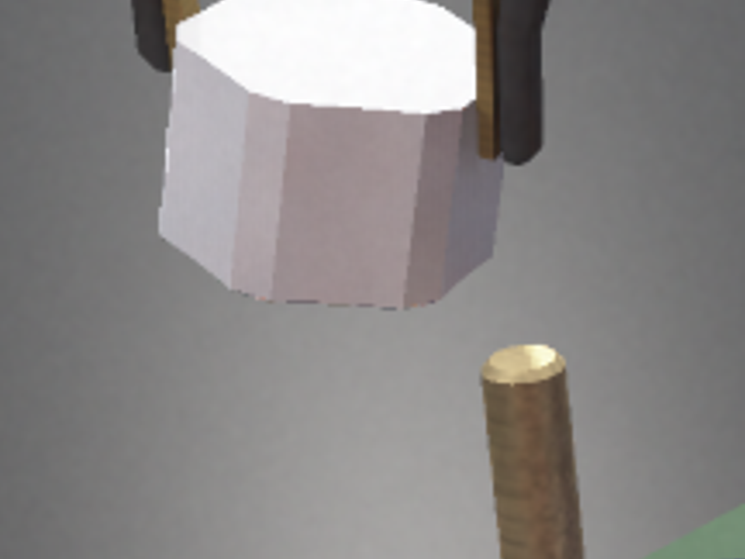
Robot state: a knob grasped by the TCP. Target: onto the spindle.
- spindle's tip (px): (522, 357)
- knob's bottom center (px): (328, 239)
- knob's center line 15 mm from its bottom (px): (341, 114)
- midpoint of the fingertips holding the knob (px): (341, 109)
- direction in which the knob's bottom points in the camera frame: [-0.21, 0.89, 0.40]
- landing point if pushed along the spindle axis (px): (334, 290)
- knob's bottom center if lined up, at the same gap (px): (516, 305)

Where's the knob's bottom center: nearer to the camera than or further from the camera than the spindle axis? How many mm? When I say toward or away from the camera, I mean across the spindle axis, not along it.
25.0 mm further

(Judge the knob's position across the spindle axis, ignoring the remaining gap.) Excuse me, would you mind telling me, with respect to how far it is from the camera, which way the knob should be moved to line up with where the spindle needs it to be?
Nearer the camera

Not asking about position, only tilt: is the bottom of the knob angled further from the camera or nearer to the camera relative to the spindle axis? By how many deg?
5° further
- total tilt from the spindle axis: 13°
